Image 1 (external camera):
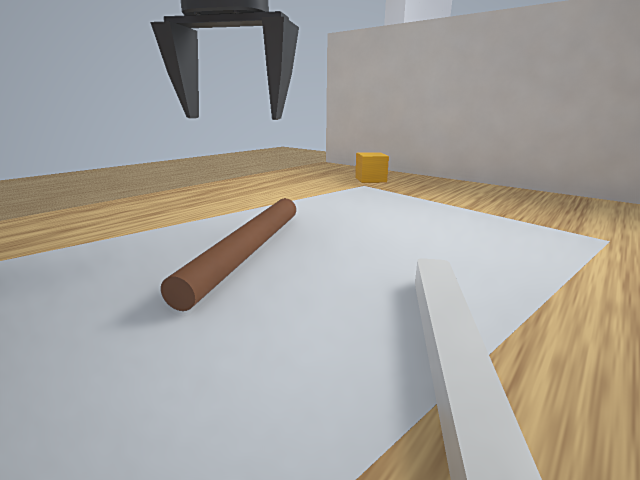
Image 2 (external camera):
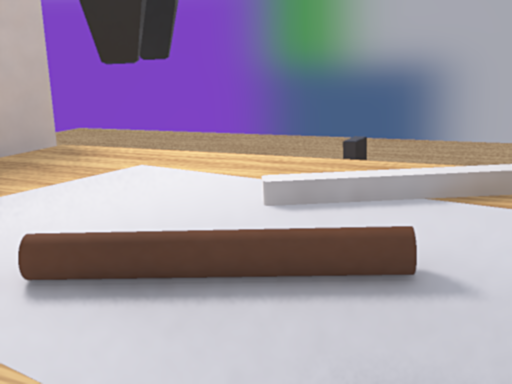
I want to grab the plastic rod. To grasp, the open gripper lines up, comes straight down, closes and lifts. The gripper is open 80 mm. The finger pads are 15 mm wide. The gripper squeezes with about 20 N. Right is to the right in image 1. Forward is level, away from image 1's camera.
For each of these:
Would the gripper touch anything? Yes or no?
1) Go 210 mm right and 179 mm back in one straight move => No
